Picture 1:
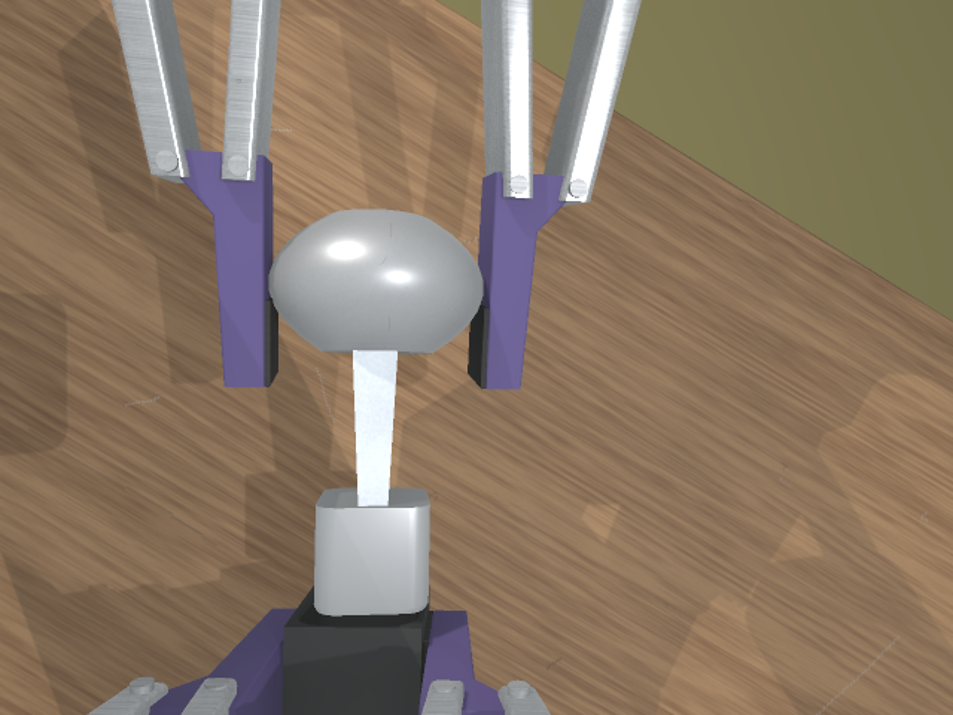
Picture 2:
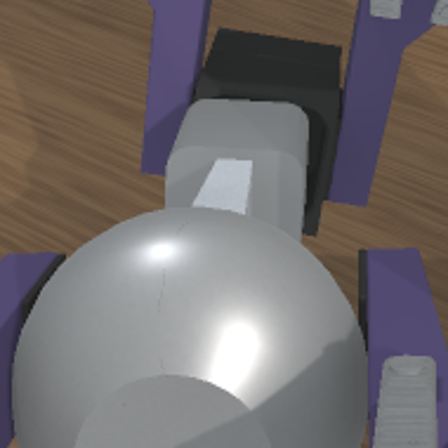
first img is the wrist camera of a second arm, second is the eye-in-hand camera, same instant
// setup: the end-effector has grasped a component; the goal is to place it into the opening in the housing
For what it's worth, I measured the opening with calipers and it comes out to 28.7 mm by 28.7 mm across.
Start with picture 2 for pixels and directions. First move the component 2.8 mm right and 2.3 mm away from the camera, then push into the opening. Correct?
Not yet. Twist the component 6° clockwise, as seen from its tail end. Then make that move, and push it straight in.
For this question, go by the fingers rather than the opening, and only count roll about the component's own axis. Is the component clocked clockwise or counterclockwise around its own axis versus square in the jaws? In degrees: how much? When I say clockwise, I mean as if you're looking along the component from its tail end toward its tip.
clockwise, 4°
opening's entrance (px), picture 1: (363, 603)
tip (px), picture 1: (372, 596)
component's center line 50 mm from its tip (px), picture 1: (376, 402)
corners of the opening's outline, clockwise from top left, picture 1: (320, 585), (422, 586), (413, 625), (294, 623)
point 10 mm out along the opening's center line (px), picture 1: (364, 565)
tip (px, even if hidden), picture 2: (246, 155)
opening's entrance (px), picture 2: (257, 161)
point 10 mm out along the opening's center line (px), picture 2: (253, 182)
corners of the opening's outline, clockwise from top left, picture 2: (204, 94), (329, 113), (309, 227), (187, 209)
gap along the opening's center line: 2.7 mm
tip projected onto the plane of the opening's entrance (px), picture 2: (247, 150)
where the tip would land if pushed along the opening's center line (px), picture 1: (372, 607)
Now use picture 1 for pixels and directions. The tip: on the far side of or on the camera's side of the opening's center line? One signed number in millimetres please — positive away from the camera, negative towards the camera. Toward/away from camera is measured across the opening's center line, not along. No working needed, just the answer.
-2.8
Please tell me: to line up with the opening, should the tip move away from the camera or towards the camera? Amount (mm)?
away, 2.8 mm
